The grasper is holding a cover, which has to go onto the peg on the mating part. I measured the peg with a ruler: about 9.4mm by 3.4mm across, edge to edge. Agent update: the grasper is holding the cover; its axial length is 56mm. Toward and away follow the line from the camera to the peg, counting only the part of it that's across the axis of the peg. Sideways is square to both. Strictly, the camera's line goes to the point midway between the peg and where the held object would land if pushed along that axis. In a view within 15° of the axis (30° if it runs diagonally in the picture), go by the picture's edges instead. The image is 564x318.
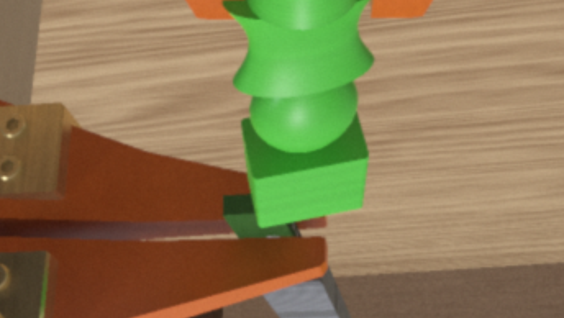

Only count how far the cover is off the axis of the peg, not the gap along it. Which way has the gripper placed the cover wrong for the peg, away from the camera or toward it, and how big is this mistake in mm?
Toward the camera, 5.3 mm.
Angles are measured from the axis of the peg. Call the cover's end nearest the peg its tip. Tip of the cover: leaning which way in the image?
Left
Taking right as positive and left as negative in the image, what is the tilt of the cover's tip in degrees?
-10°
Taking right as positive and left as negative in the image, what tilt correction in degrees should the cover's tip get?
10°
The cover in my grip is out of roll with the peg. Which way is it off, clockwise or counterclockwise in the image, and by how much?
Counterclockwise, by 12°.
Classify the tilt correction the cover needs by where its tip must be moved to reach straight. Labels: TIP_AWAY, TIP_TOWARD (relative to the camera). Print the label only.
TIP_AWAY
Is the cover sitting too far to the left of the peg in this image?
No
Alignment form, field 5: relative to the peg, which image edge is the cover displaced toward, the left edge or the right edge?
Right edge
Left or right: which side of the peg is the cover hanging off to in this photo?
right
